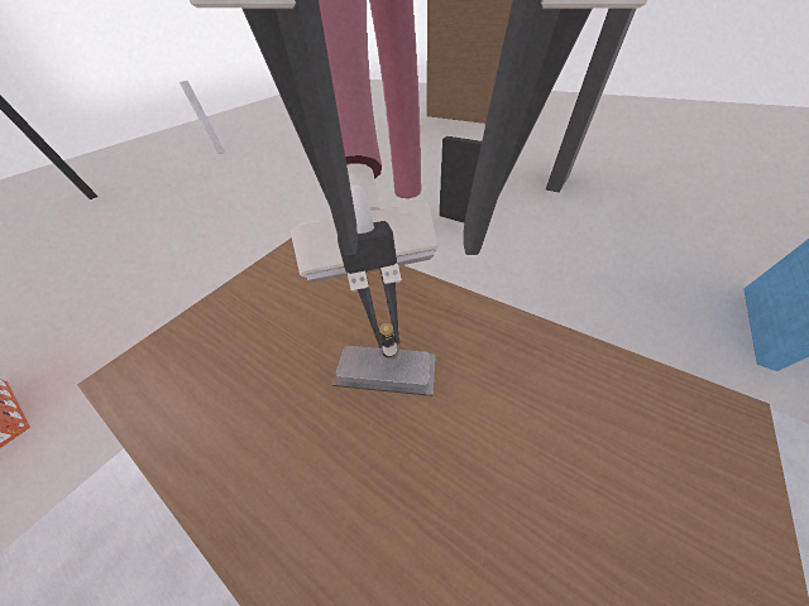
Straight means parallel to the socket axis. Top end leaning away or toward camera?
toward
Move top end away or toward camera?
away
